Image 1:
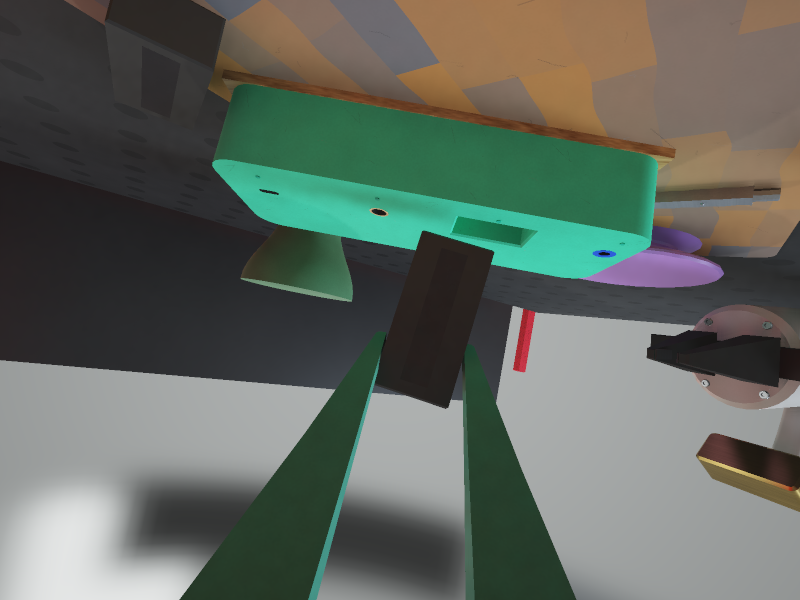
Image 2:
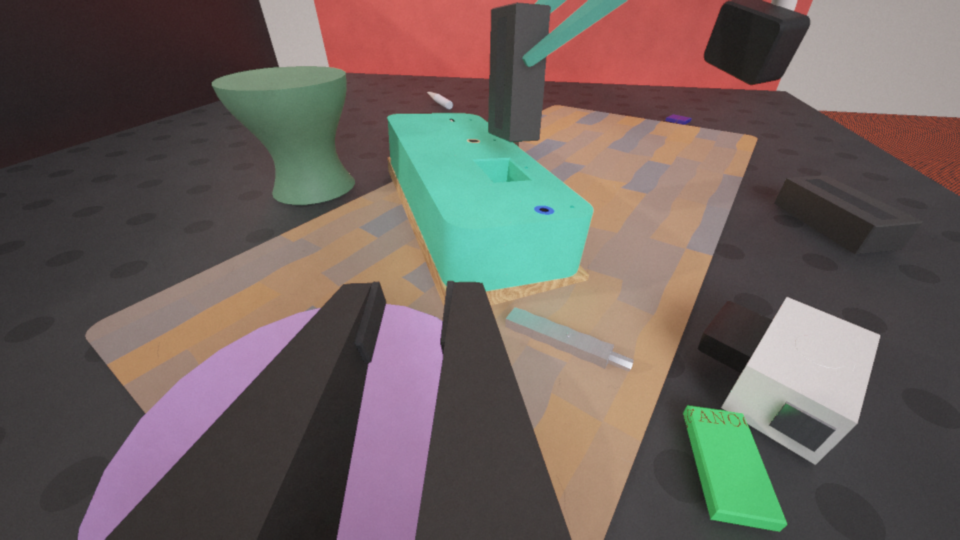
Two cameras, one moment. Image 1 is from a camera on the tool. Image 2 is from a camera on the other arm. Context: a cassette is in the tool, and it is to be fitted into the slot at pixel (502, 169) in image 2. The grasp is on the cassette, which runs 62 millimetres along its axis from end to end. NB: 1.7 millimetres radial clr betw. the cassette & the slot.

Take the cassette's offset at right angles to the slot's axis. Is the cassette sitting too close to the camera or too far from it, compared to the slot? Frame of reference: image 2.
Too far
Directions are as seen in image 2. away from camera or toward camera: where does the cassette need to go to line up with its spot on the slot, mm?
toward camera, 18 mm
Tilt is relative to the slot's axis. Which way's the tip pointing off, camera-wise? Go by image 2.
Toward the camera.
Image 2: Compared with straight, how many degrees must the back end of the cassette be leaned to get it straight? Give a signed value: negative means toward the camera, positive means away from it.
-6°
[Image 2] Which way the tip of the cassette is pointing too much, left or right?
It points too much to the right.
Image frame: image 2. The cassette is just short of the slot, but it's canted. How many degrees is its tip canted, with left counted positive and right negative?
-4°
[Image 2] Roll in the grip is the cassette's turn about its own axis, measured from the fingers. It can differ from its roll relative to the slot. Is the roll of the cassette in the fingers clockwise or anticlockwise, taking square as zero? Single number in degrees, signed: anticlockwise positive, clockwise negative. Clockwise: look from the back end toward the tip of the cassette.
0
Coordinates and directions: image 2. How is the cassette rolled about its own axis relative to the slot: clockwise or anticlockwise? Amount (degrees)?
Anticlockwise, 3 degrees
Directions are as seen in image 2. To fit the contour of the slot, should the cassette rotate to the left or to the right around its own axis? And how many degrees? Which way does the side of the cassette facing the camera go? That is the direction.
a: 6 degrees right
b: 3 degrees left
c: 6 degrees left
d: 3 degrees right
b
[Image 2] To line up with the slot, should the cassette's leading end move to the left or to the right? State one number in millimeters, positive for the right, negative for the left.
-4
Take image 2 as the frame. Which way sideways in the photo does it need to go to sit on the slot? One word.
left
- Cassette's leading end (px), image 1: (456, 246)
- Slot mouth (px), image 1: (490, 232)
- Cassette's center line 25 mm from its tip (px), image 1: (438, 304)
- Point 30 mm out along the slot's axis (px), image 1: (480, 299)
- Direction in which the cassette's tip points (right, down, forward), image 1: [0.31, -0.94, 0.15]
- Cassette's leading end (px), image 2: (512, 137)
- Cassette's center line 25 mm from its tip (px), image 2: (515, 89)
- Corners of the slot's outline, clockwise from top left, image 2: (474, 159), (509, 158), (533, 179), (494, 182)
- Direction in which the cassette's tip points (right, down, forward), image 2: [-0.03, 0.88, 0.47]
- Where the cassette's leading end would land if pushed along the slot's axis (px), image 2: (510, 159)
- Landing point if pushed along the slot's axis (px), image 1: (461, 217)
